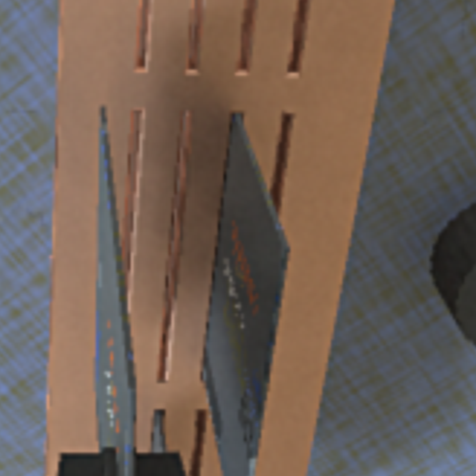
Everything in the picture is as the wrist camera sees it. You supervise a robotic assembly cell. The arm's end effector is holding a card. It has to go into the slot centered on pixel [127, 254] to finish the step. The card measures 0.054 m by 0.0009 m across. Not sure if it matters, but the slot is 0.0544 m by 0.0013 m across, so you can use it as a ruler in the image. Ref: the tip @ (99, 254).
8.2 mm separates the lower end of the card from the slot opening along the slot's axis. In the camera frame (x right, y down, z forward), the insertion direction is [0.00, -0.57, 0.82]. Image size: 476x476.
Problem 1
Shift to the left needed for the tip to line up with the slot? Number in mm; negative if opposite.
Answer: -5.1

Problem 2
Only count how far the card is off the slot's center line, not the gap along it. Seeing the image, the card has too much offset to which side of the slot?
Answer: The left

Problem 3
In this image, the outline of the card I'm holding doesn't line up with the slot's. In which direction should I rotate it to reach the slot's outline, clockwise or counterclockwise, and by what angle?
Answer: Clockwise, 2°.

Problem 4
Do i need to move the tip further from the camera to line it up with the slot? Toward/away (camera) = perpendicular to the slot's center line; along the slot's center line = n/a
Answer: yes

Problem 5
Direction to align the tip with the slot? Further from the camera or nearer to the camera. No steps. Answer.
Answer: further
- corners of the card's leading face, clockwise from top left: (99, 113), (105, 113), (99, 377), (94, 377)
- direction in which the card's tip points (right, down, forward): [0.00, -0.57, 0.82]
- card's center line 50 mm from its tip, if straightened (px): (111, 412)
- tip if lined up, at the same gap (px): (130, 275)
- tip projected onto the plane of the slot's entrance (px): (97, 234)
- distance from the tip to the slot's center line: 7.0 mm
